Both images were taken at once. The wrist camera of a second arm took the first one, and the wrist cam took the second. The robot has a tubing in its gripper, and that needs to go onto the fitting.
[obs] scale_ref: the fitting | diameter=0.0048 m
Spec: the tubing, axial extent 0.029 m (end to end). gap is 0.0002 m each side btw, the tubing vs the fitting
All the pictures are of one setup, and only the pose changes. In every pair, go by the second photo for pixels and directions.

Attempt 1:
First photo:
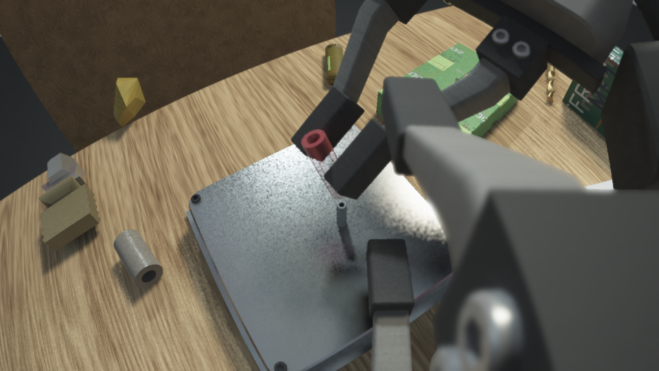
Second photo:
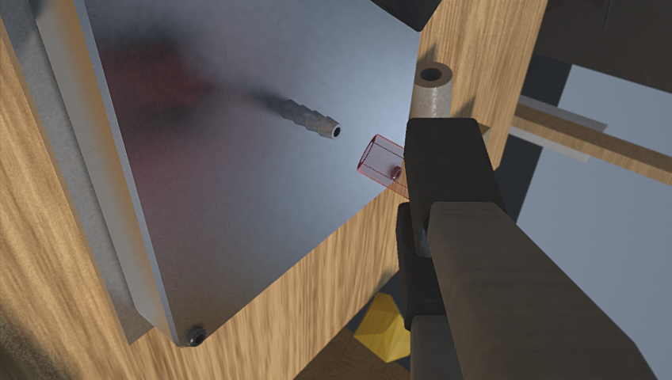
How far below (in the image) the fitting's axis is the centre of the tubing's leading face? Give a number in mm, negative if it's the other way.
1
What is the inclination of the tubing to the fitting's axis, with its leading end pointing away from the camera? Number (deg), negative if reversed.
-20
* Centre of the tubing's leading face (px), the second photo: x=366, y=152
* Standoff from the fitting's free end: 9 mm

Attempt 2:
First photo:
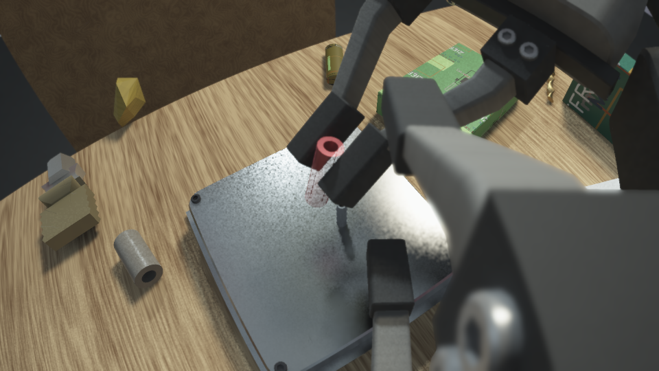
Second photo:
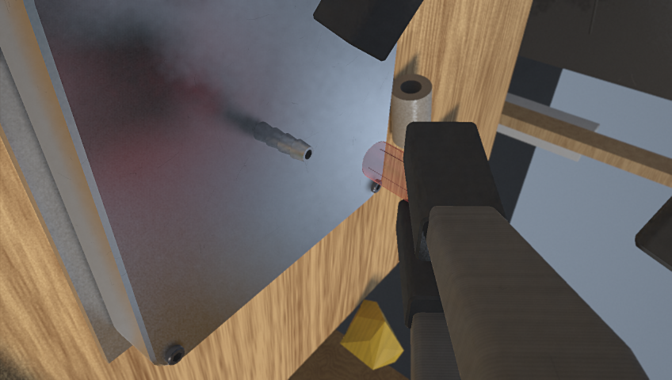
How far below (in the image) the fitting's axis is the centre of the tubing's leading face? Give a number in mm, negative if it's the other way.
-6
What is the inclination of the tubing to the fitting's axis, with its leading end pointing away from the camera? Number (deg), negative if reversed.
12
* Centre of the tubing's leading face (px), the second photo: x=375, y=159
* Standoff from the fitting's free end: 11 mm

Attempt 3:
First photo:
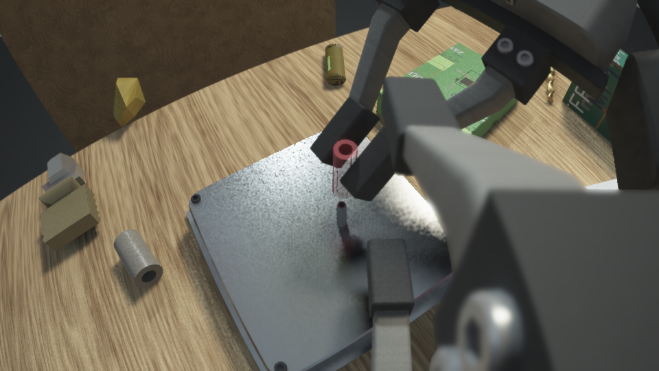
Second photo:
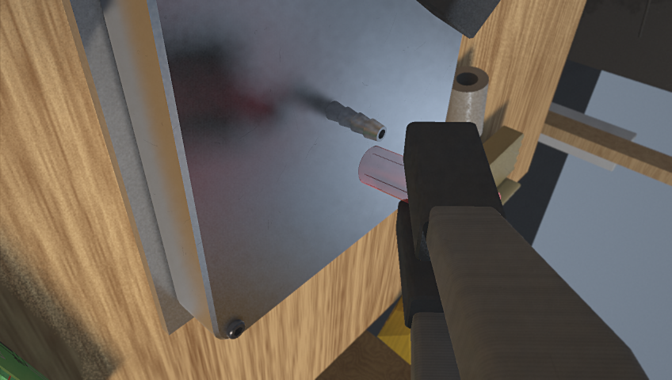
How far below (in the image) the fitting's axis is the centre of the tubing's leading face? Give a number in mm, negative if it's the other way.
7
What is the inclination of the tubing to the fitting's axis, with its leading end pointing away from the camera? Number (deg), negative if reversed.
3
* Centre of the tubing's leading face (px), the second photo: x=369, y=164
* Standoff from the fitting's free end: 1 mm

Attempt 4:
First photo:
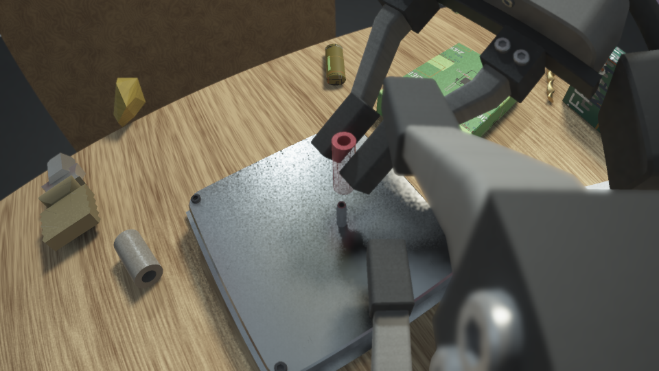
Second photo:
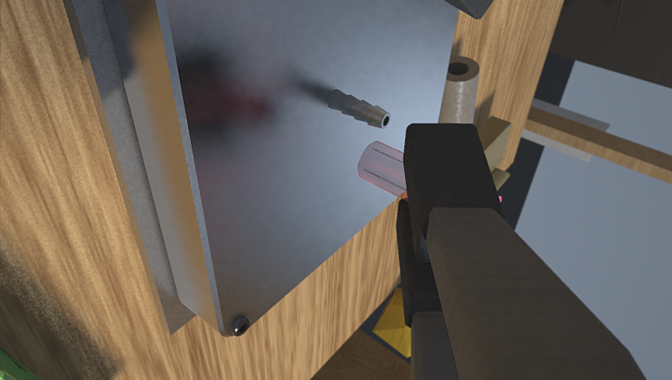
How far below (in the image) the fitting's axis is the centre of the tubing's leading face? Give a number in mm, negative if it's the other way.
9
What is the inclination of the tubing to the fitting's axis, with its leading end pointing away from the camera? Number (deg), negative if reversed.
0
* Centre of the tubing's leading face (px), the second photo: x=369, y=159
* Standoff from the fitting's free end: 0 mm

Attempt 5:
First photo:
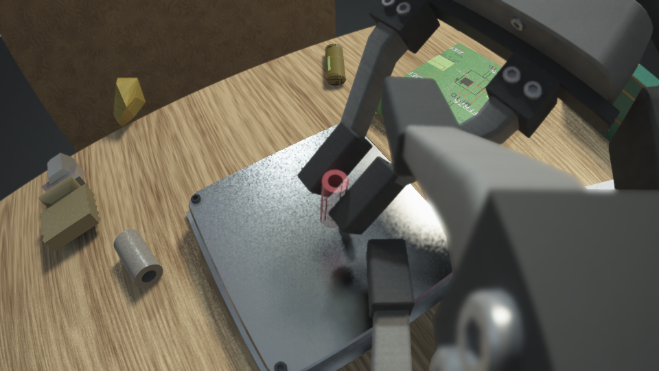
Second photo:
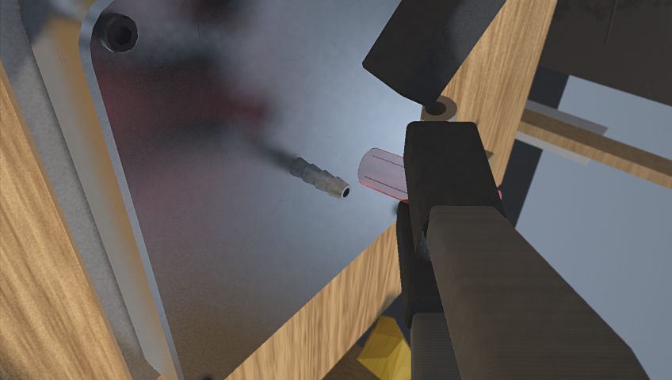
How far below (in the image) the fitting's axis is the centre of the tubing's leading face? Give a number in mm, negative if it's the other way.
-8
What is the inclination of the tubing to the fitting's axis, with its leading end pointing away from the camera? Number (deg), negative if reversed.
5
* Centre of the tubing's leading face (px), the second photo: x=369, y=166
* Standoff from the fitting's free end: 1 mm

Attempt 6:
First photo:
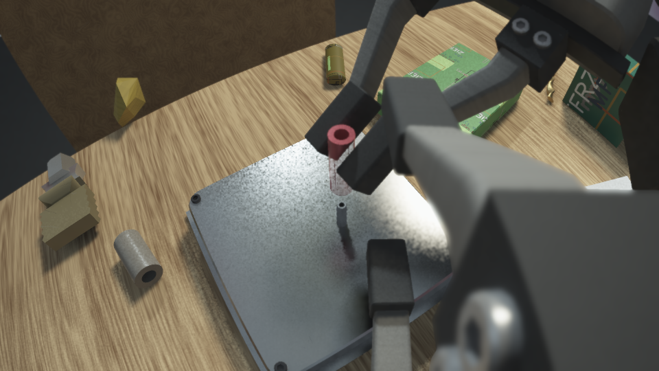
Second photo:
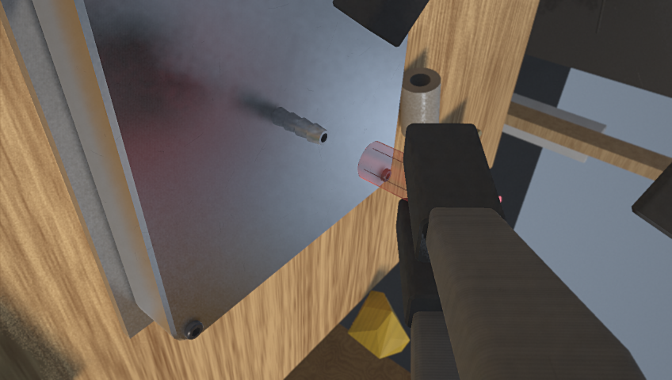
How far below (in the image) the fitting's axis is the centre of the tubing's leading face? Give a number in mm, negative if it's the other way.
0
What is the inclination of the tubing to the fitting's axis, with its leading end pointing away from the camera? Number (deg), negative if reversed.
0
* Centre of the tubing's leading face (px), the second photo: x=369, y=159
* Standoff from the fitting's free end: 13 mm
